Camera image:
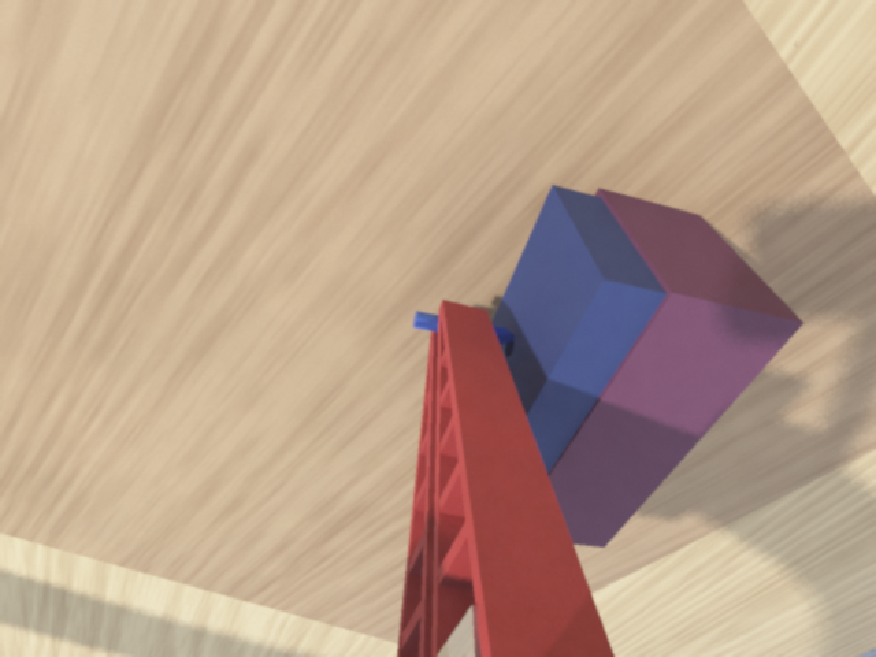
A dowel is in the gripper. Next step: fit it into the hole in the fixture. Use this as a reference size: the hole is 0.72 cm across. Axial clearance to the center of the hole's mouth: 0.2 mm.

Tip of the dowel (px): (513, 338)
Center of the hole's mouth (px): (509, 346)
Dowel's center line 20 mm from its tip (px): (453, 326)
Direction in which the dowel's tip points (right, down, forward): [0.96, 0.18, 0.22]
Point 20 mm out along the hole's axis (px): (450, 335)
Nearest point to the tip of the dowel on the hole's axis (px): (509, 346)
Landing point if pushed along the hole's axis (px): (513, 338)

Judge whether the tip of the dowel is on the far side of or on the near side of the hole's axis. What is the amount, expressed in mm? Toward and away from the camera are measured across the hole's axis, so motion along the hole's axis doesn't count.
2.4 mm to the near side

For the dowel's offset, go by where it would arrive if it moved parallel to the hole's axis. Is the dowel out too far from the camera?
No
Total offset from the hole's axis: 3.7 mm
